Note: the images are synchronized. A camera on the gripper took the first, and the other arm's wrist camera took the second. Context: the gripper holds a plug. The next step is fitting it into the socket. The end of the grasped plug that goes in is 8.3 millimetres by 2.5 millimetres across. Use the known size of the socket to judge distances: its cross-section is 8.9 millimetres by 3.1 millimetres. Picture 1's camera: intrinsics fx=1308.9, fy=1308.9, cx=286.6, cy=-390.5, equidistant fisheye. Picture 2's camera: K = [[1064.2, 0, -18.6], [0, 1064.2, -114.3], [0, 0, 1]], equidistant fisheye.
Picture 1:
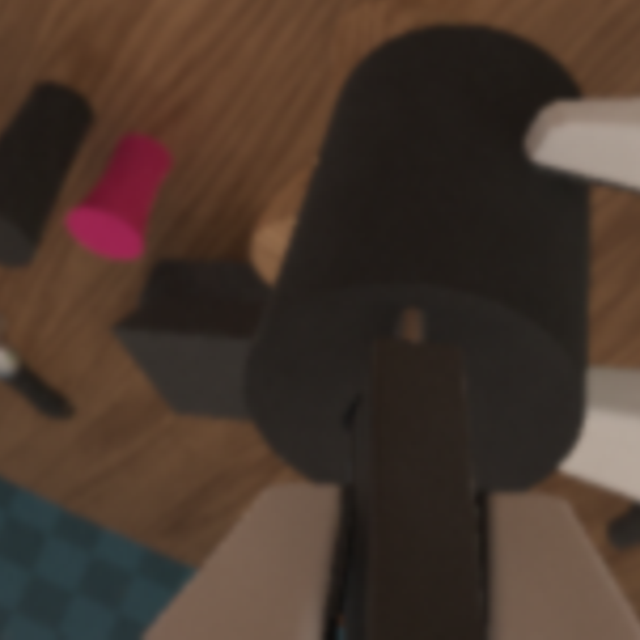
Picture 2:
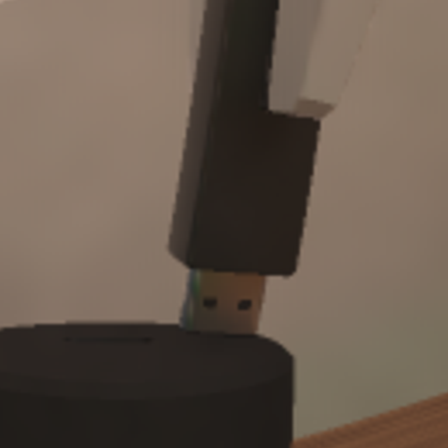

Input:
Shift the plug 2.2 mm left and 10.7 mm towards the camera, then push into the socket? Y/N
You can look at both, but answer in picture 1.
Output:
No. That move goes the wrong way. Swing the plug's rear end 7 degrees left and 7 degrees away from the camera, pivoting on its tip. Roll it 13 degrees clockwise, as seen from its rear end. Move the plug 2.2 mm left and 10.7 mm away from the camera. Then push it straight in.

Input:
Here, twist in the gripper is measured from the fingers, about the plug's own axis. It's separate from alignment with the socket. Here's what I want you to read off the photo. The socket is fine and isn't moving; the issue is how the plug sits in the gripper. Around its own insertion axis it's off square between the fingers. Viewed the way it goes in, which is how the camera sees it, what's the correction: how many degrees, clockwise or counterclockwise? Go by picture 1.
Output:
9 degrees counterclockwise

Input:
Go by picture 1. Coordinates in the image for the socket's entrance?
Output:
(368, 406)

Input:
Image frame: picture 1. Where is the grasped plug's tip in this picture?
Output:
(406, 340)

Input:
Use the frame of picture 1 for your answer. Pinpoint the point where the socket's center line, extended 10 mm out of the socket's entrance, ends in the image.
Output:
(351, 479)

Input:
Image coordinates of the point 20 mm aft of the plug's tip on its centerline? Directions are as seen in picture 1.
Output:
(408, 482)

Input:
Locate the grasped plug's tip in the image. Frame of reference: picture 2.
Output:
(217, 332)

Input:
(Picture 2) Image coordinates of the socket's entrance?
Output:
(108, 340)

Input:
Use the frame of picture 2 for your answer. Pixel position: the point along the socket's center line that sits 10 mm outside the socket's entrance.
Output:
(110, 242)

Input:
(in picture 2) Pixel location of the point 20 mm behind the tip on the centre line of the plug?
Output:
(251, 137)

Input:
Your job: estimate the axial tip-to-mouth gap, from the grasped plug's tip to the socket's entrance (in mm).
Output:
0.6

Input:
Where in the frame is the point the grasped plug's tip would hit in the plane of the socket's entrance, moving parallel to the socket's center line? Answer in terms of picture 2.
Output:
(217, 338)

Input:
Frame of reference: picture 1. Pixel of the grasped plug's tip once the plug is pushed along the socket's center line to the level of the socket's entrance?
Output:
(406, 336)
